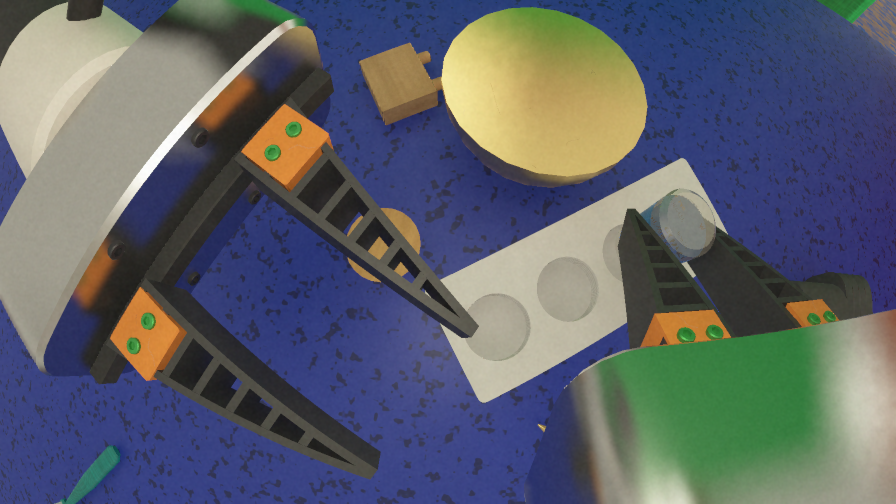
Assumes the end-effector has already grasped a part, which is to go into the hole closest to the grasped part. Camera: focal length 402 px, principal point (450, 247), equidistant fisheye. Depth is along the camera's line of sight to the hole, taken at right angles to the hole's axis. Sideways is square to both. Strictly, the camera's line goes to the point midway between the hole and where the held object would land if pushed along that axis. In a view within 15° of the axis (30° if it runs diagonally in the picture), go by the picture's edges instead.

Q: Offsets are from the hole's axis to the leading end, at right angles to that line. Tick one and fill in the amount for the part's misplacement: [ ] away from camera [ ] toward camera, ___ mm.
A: Toward camera, 1.9 mm
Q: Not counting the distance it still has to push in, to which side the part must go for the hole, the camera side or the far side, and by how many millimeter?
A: To the far side, 1.9 mm.
